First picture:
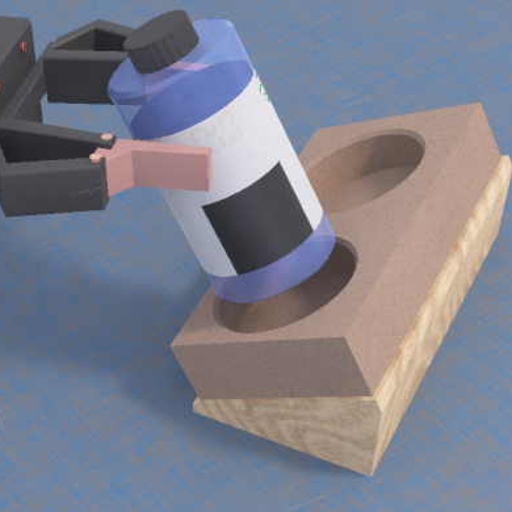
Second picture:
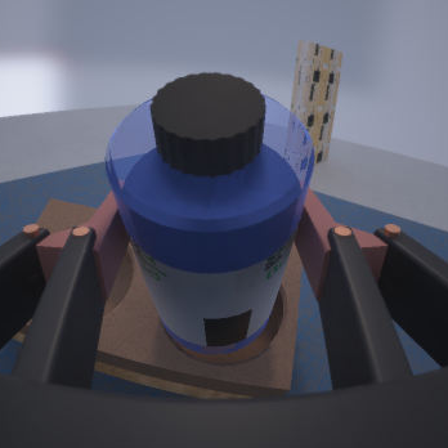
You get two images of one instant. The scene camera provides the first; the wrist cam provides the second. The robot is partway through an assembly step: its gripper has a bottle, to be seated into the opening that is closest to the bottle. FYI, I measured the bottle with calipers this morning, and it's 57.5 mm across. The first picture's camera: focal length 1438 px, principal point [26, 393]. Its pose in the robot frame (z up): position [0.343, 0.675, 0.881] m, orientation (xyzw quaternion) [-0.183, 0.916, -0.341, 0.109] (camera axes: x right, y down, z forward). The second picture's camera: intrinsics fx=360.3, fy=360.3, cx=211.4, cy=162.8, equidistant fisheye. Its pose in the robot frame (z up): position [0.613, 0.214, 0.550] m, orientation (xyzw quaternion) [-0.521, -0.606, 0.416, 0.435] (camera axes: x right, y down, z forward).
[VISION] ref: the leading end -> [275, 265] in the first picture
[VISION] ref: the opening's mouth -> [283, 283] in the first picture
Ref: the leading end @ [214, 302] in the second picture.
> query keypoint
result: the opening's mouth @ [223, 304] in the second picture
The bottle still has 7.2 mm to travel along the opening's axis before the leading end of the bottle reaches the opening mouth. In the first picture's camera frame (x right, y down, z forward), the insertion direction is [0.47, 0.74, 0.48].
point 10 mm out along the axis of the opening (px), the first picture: [275, 265]
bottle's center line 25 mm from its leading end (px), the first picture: [252, 220]
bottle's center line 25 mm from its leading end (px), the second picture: [214, 280]
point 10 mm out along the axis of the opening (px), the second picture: [223, 296]
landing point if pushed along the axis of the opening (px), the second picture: [214, 307]
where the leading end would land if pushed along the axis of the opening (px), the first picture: [282, 277]

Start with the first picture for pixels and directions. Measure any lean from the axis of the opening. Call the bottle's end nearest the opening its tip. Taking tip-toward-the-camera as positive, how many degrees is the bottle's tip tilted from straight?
1.8 degrees

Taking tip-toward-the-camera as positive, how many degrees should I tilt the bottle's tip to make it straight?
-1.8 degrees

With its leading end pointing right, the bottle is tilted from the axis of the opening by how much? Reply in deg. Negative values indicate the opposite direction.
0.9

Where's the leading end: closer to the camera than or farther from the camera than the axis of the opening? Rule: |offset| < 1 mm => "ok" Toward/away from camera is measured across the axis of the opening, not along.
farther

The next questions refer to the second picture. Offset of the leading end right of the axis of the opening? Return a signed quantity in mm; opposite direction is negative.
-4.5

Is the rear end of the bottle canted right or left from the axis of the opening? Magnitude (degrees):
1.1° left

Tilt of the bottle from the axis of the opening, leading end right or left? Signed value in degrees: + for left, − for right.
-1.1
